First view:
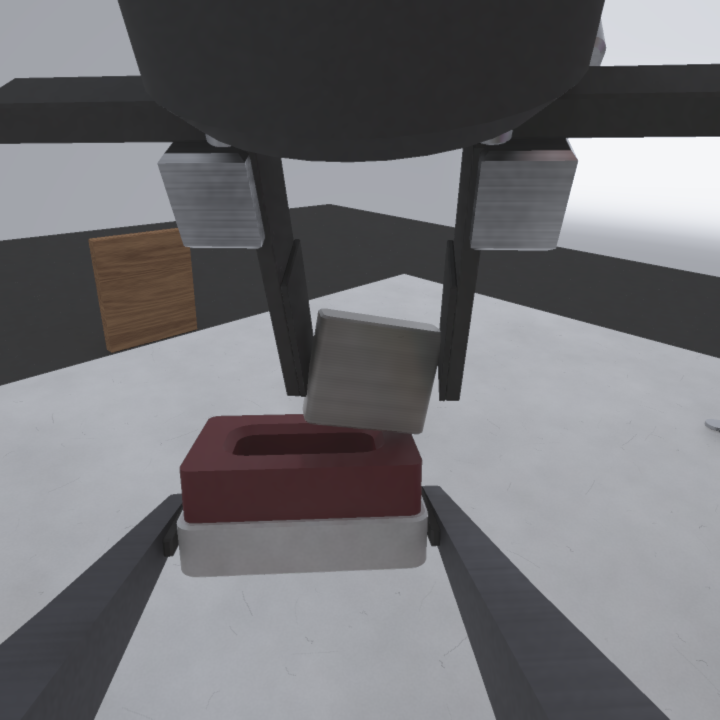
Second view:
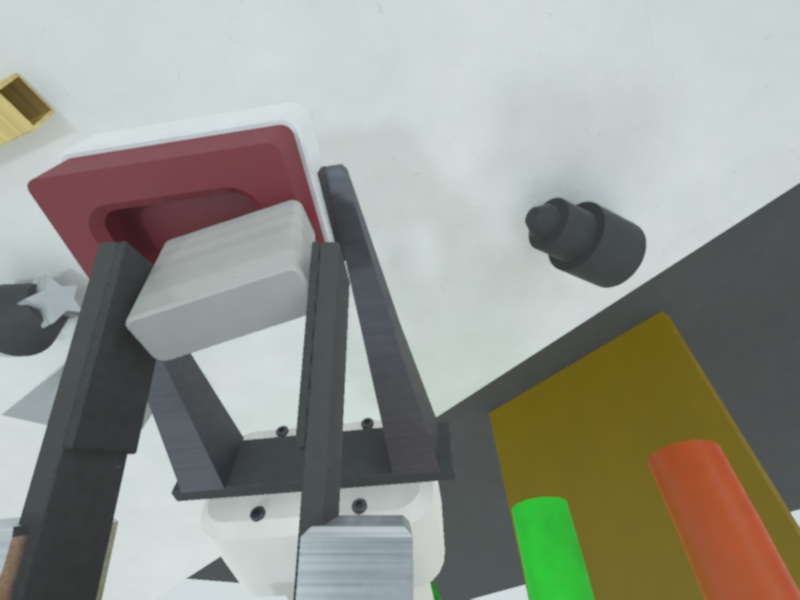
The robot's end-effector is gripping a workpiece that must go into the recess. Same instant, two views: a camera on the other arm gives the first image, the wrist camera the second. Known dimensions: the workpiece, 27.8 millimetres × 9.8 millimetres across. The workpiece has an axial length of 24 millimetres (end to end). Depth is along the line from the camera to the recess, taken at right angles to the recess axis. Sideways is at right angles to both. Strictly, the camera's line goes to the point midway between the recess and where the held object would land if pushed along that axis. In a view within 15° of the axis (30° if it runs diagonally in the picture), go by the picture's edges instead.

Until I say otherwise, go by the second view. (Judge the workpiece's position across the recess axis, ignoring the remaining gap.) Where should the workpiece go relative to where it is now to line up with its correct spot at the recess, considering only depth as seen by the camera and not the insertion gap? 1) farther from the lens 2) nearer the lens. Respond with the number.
1

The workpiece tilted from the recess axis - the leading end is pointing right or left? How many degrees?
Left, 8 degrees

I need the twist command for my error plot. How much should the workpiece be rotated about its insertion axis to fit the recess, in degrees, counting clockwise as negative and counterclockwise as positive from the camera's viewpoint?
-6°

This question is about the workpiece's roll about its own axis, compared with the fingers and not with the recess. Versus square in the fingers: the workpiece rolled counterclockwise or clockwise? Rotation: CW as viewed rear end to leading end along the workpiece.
Counterclockwise

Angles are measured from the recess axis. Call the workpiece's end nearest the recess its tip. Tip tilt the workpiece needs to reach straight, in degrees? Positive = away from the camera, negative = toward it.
-7°

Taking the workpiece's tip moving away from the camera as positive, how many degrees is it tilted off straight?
7°
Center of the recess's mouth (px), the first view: x=305, y=437
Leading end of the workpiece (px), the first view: x=362, y=421
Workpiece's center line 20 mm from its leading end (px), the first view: x=377, y=339
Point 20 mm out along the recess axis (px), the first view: x=302, y=354
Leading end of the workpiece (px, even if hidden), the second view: x=241, y=240
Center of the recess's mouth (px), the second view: x=184, y=238
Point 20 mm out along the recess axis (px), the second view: x=137, y=296
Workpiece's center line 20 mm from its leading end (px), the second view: x=228, y=300
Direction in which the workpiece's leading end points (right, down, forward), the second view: [-0.17, -0.59, 0.79]
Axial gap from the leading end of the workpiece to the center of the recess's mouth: 3.7 mm
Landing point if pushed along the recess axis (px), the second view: x=247, y=231
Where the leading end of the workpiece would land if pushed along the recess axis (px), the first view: x=362, y=436
